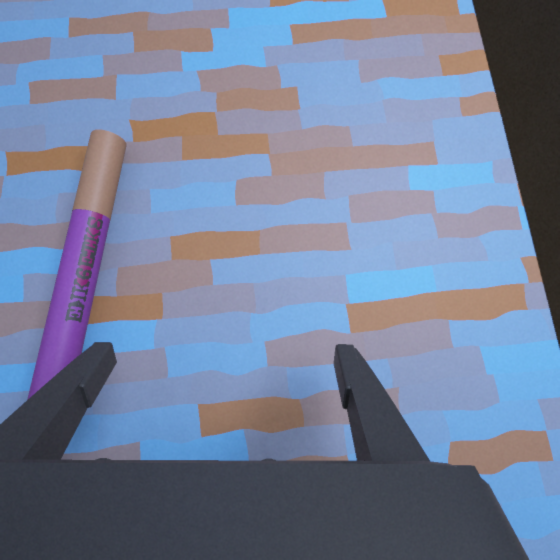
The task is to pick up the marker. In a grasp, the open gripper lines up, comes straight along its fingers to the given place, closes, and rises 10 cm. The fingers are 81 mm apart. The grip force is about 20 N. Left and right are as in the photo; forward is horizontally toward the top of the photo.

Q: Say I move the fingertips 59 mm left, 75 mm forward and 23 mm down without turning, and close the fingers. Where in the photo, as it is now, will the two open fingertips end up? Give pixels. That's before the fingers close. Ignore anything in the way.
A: (24, 191) and (197, 194)

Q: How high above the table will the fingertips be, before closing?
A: 9 mm

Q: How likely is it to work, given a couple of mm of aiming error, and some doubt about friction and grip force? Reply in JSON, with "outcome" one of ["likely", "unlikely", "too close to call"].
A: {"outcome": "likely"}
